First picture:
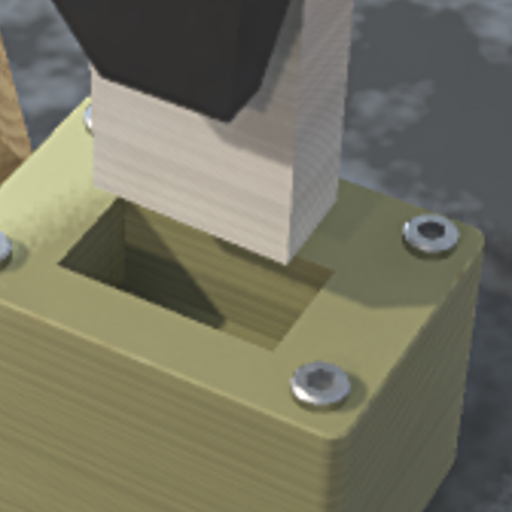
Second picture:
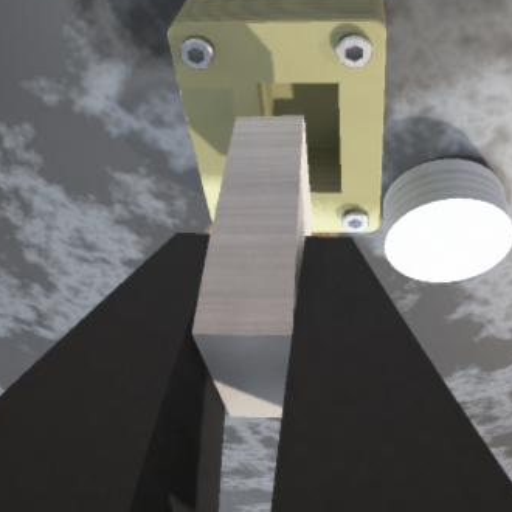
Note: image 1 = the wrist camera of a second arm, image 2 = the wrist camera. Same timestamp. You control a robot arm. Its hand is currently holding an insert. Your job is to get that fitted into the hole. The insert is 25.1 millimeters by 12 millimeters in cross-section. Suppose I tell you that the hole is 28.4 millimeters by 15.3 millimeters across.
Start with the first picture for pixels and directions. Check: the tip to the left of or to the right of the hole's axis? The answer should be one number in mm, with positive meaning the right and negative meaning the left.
2.0
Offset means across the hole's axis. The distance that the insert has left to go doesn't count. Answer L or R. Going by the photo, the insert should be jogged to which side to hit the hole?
L
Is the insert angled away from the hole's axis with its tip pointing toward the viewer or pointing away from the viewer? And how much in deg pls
Away, 3°
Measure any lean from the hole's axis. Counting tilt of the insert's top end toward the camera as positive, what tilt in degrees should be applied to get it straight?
-3°
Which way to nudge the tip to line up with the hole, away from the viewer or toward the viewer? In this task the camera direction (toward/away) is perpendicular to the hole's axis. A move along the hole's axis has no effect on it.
Toward
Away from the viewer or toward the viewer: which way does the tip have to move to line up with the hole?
Toward
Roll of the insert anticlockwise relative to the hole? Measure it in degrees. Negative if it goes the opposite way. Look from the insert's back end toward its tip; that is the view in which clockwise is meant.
0
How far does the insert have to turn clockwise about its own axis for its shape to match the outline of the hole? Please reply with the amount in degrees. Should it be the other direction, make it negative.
0
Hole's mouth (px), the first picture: (195, 268)
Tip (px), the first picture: (214, 193)
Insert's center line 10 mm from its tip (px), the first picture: (216, 127)
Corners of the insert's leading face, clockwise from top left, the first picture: (146, 125), (336, 200), (286, 264), (93, 185)
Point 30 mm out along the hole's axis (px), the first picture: (198, 60)
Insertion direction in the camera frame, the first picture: [0.01, 0.73, 0.69]
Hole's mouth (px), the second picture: (302, 142)
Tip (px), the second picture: (276, 170)
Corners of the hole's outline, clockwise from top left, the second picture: (256, 83), (338, 82), (341, 192), (271, 192)
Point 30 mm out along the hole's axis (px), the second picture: (288, 262)
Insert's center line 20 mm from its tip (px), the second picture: (267, 251)
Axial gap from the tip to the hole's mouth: 8.3 mm
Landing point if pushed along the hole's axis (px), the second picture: (281, 142)
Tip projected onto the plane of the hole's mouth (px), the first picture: (213, 246)
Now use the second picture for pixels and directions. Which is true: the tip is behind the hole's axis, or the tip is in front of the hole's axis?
Behind
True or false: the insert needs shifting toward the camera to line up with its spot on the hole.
True
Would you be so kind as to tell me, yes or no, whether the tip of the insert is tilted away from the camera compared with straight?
Yes
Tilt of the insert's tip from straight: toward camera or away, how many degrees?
Away, 2°
